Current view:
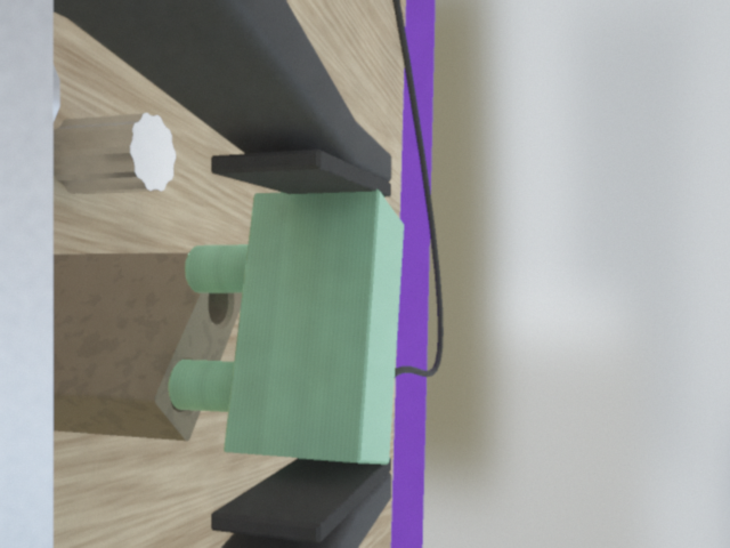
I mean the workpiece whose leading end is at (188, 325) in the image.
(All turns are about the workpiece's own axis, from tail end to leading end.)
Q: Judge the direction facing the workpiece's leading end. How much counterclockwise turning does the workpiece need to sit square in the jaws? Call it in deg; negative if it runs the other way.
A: -15
